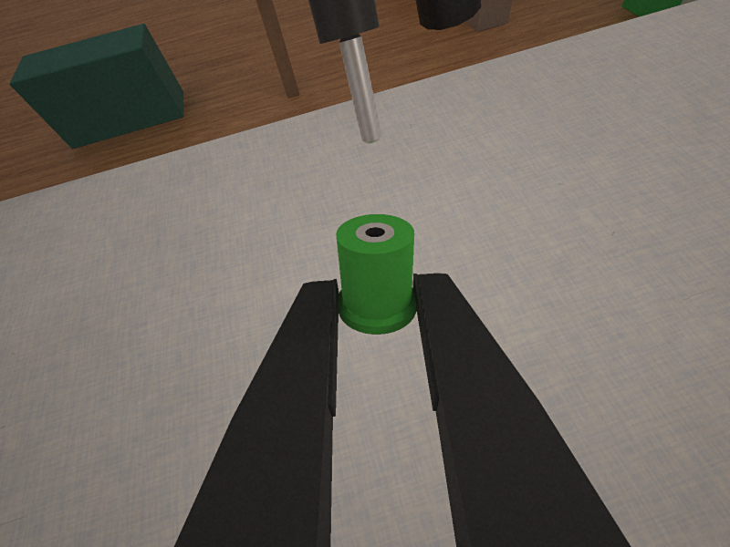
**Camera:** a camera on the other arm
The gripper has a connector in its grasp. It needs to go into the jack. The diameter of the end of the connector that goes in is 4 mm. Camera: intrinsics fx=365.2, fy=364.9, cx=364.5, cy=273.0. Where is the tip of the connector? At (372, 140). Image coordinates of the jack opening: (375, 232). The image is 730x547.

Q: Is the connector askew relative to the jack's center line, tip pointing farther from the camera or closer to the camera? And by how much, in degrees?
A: Closer, 1°

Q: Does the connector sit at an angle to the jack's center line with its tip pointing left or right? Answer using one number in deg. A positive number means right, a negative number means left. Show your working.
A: Tip at (372, 140)
20 mm back along its center line: (346, 21)
If it were straight, that would be at (368, 17)
The difference has a component of 22.8 px left
At about 6.02 px/mm, that's 22.8 / 6.02 = 3.8 mm
Its back end leans asin(3.8 / 20) = 11° that way, so its tip points right
=> 11
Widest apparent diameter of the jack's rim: 20 px
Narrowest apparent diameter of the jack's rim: 10 px
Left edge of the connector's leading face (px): (365, 142)
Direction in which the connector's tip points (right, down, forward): [0.23, 0.80, 0.56]
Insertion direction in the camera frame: [0.04, 0.80, 0.60]
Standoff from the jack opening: 20.9 mm
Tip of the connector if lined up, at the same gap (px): (372, 140)
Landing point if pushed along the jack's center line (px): (375, 232)
